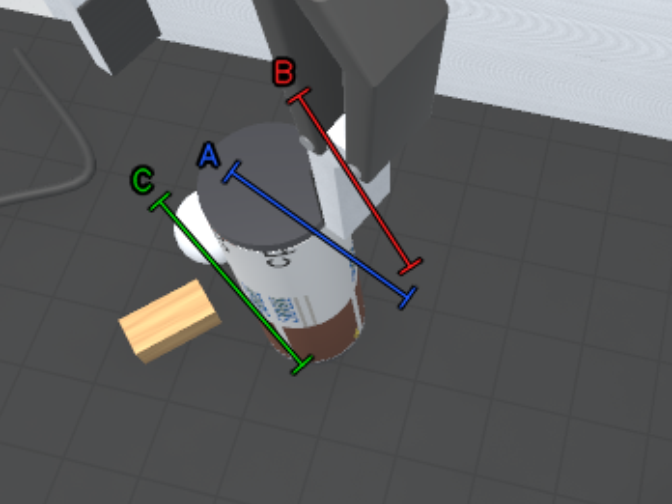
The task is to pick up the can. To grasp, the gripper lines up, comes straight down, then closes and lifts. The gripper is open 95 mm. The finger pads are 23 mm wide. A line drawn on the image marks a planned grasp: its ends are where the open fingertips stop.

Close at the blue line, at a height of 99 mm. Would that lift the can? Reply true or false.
true
